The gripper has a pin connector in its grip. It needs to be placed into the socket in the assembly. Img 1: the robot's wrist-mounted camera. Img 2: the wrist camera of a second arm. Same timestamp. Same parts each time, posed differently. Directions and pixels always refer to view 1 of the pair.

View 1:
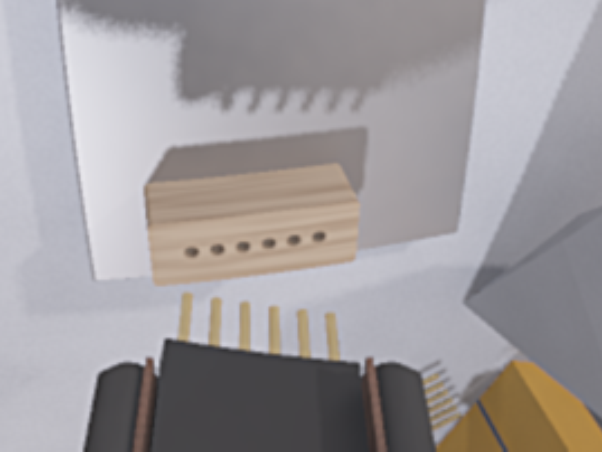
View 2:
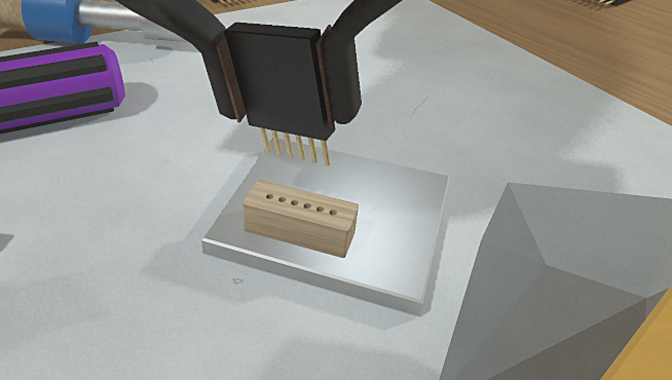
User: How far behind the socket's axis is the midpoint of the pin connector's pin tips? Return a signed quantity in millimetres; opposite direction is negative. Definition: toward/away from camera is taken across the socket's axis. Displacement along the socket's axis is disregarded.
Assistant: -1.9
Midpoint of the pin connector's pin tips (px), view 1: (259, 306)

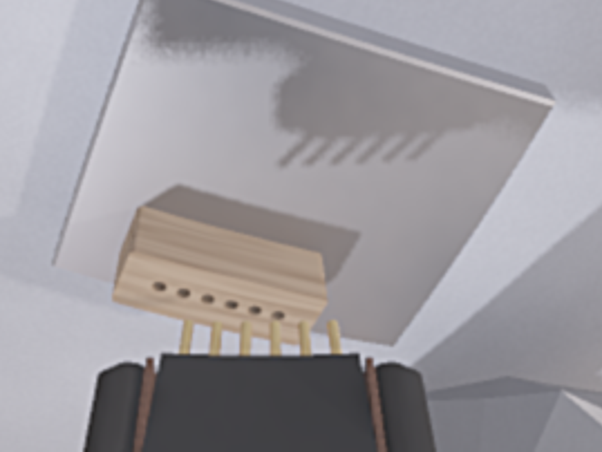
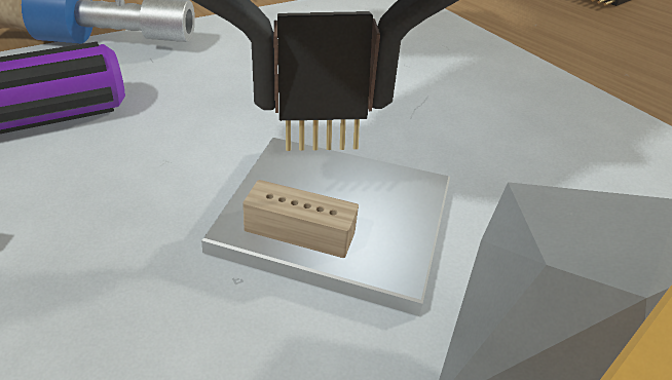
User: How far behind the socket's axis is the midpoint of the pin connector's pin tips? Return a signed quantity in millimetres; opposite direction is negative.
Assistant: -8.4
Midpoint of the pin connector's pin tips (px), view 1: (260, 325)

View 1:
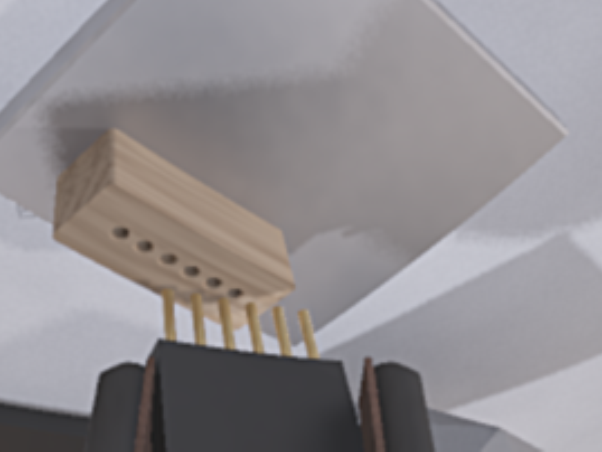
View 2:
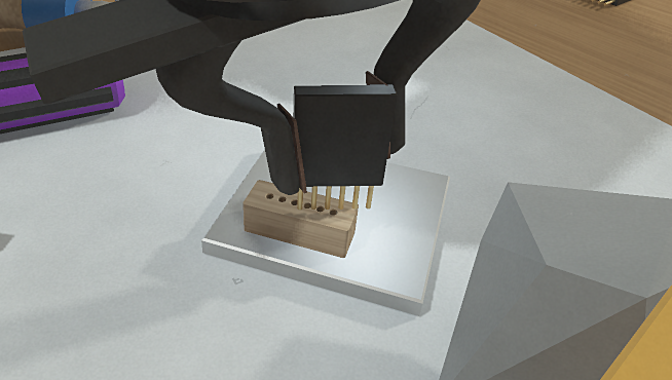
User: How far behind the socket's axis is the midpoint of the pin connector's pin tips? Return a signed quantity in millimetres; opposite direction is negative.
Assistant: 6.5
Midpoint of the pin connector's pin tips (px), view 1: (236, 303)

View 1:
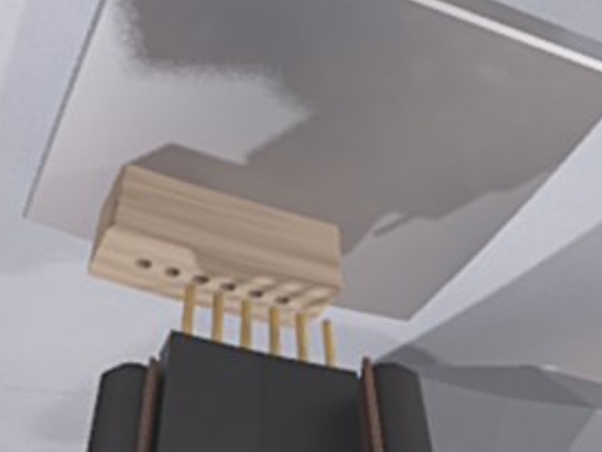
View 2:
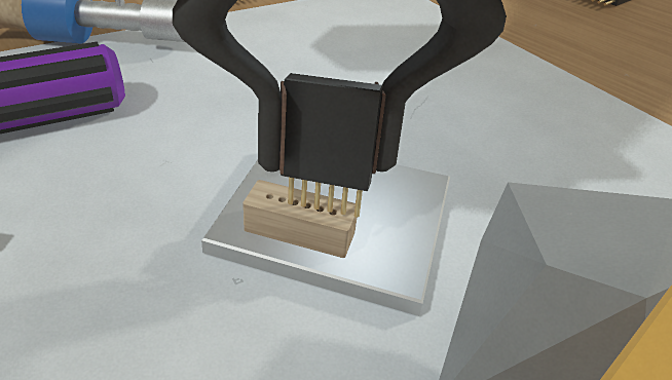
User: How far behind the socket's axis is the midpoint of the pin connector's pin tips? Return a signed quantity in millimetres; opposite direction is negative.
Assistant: 3.1
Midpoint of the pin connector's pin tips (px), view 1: (259, 306)

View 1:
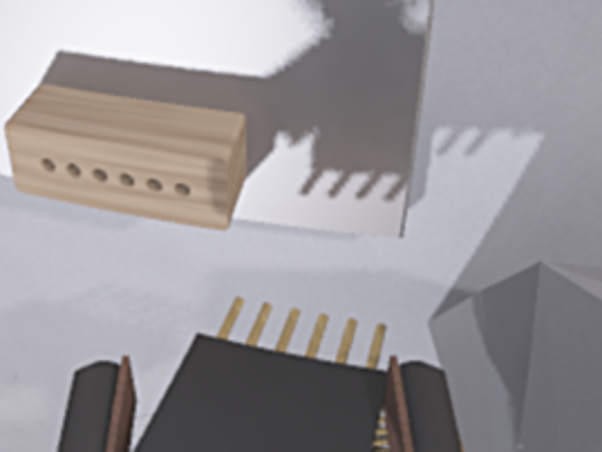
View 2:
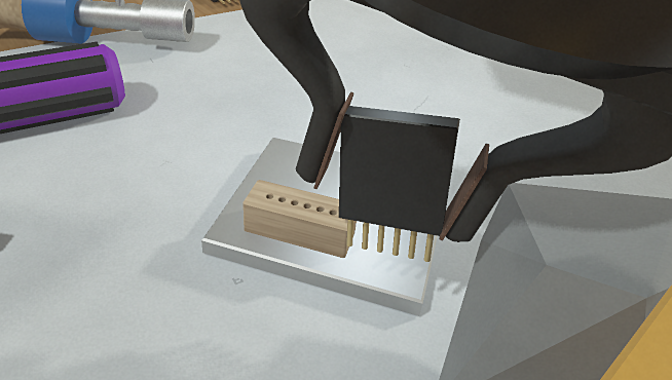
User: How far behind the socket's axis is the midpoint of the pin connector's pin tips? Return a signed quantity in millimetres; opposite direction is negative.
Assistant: 6.1
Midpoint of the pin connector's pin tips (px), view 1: (309, 314)

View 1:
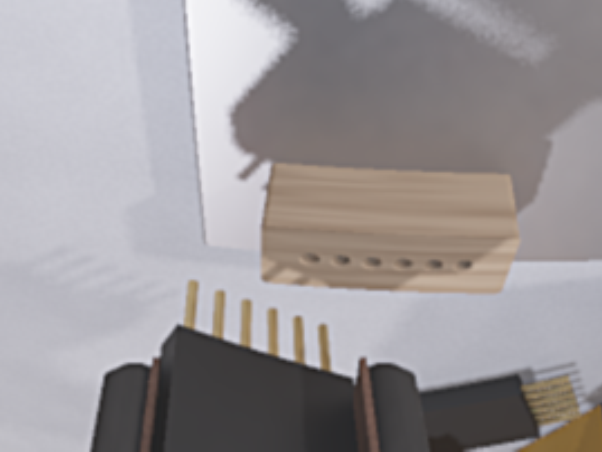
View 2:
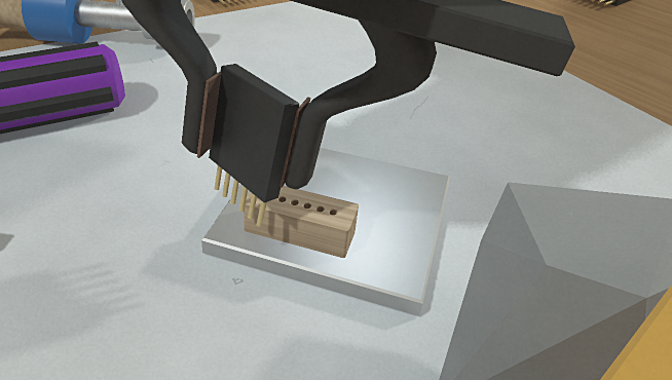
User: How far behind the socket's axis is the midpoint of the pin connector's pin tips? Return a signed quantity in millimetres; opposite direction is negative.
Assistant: 8.6
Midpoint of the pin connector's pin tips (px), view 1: (259, 306)
